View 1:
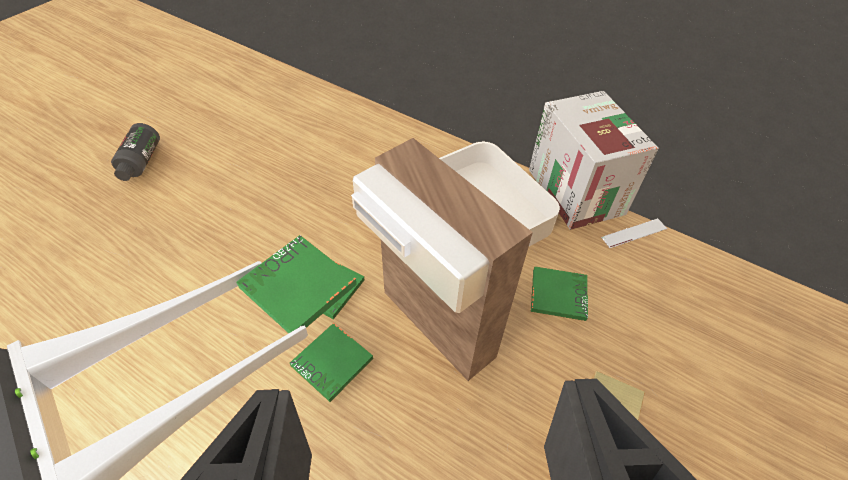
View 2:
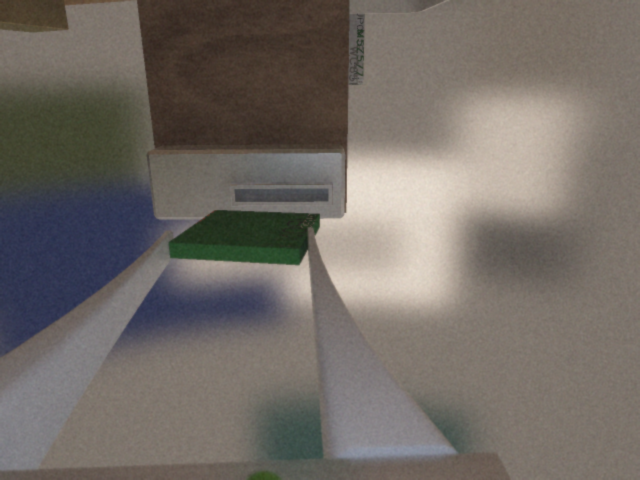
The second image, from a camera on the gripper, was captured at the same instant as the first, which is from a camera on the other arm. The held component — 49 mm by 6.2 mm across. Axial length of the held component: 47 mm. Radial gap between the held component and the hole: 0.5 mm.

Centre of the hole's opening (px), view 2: [281, 195]
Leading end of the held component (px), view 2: [266, 218]
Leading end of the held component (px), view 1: [327, 258]
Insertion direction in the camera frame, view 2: [0.02, -0.33, 0.95]
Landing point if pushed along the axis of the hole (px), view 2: [275, 197]
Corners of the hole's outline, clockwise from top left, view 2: [234, 188], [328, 188], [328, 201], [235, 202]
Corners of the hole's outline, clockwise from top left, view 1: [353, 199], [401, 245], [401, 253], [354, 207]
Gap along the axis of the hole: 39.2 mm
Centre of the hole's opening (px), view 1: [377, 225]
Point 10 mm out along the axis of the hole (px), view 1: [364, 233]
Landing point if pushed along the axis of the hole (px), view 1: [380, 227]
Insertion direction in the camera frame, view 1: [0.76, -0.49, 0.42]
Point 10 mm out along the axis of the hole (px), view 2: [279, 199]

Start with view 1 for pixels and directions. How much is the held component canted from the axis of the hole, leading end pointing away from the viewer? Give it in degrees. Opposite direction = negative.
5

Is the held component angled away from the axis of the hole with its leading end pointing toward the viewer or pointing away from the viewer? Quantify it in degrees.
Away, 5 deg

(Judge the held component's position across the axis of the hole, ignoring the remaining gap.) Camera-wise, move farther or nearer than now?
Farther

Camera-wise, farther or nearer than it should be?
Nearer
